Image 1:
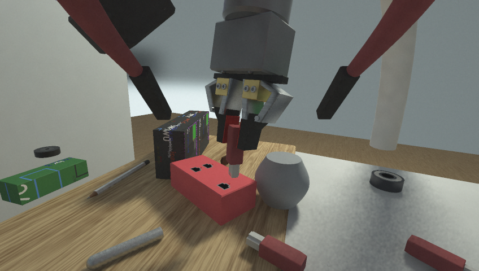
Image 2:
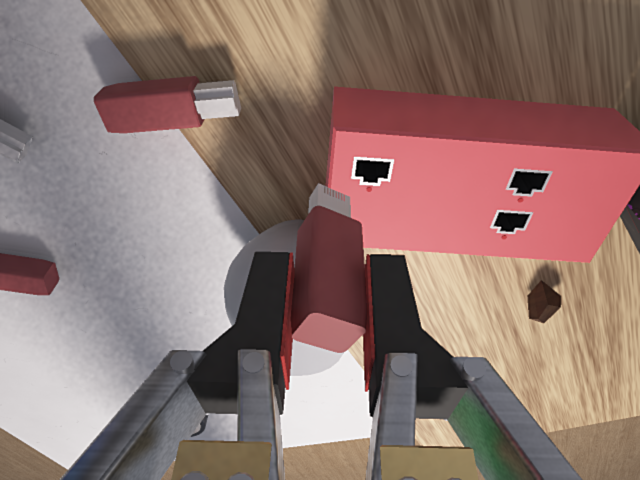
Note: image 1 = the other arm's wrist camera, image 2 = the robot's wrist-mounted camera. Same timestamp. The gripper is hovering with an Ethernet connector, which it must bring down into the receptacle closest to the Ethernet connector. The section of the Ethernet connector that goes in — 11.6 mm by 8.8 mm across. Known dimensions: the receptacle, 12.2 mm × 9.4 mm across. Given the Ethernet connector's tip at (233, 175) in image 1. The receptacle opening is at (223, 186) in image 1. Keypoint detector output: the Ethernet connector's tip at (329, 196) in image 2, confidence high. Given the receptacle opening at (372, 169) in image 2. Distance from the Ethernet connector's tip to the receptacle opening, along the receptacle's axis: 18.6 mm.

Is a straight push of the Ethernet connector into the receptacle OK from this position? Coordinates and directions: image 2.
No. Swing the Ethernet connector's back end 3° closer to the camera, pivoting on its leading end. Twist it 23° counterclockwise, as seen from its back end. Shift the Ethernet connector 14.9 mm right and 2.1 mm farther from the camera. Then push it straight in.
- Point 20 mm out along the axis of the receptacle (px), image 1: (223, 169)
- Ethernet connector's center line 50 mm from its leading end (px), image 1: (236, 128)
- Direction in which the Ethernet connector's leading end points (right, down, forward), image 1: [-0.08, 0.97, 0.22]
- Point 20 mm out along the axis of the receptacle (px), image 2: (376, 202)
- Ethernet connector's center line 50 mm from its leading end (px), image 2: (328, 324)
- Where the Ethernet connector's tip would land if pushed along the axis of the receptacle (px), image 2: (330, 166)
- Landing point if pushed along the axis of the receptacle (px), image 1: (232, 191)

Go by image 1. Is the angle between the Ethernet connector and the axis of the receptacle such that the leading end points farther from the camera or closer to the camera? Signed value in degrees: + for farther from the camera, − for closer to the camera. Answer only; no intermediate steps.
-3

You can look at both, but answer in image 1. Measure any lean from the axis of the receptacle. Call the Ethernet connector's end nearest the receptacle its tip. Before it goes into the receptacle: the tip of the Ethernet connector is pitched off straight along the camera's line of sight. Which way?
Toward the lens
